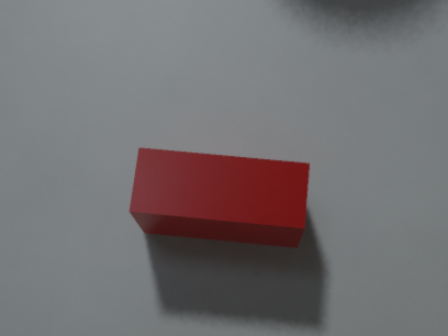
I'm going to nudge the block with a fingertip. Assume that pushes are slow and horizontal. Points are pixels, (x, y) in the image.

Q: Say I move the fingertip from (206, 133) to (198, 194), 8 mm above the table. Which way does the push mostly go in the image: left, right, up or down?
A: down

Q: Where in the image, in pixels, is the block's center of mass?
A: (222, 200)

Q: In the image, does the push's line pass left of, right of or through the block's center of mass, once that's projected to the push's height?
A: Left of it

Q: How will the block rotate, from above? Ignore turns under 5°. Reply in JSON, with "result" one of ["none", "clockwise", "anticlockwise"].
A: {"result": "anticlockwise"}
